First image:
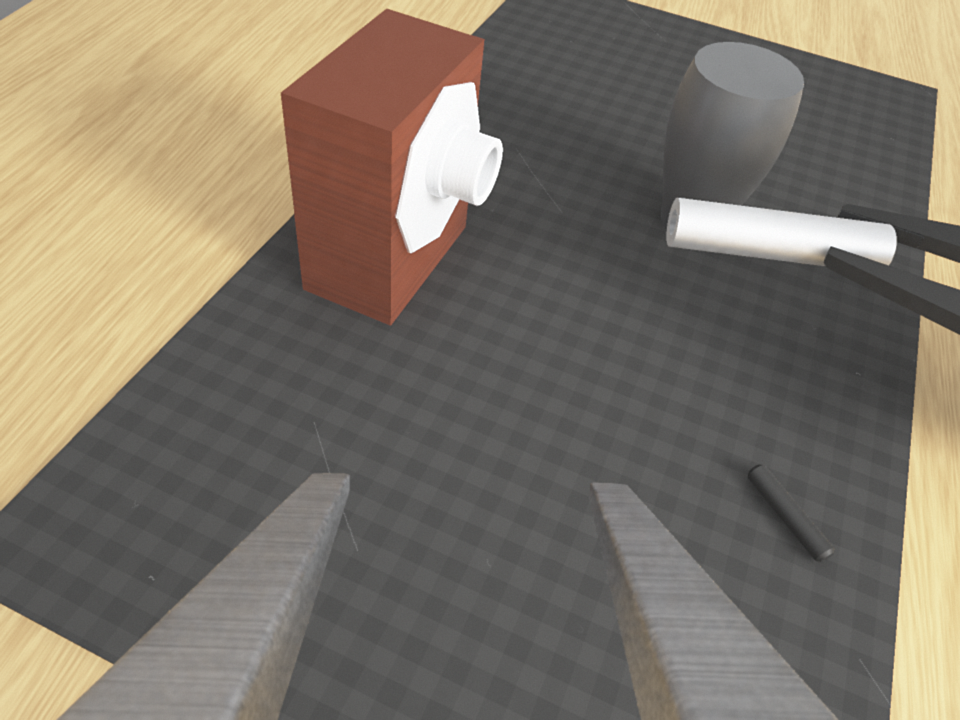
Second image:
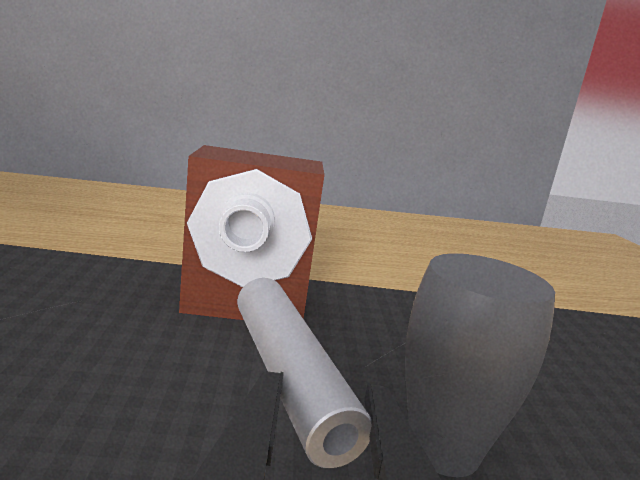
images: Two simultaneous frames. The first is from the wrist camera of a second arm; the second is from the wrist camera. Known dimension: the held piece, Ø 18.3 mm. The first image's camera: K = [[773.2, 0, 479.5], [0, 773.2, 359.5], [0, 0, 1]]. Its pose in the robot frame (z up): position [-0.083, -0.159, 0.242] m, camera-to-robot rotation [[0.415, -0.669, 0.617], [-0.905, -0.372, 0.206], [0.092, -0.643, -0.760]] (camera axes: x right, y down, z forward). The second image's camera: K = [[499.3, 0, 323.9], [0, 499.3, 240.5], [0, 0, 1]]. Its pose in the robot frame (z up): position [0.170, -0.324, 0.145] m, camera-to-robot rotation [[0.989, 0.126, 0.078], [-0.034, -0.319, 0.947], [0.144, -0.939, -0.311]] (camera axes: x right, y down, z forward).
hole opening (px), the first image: (488, 173)
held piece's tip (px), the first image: (673, 222)
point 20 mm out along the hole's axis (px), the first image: (537, 190)
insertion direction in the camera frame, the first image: [-0.91, -0.37, 0.21]
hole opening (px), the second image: (243, 229)
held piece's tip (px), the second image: (260, 299)
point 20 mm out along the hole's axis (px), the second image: (238, 241)
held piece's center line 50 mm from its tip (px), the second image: (301, 371)
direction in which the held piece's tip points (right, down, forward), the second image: [-0.36, -0.33, 0.87]
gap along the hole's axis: 70.5 mm
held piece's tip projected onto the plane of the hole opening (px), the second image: (272, 241)
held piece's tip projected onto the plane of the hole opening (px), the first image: (503, 162)
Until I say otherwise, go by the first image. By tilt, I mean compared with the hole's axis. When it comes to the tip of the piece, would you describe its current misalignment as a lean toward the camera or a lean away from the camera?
Toward
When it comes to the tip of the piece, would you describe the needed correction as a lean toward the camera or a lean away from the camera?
Away
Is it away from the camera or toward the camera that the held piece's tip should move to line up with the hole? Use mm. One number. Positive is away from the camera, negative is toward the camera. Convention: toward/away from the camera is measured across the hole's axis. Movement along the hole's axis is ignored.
-15.2
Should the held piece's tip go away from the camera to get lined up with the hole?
no
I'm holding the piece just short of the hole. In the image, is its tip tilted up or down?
Down
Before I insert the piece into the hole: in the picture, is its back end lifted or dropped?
Lifted
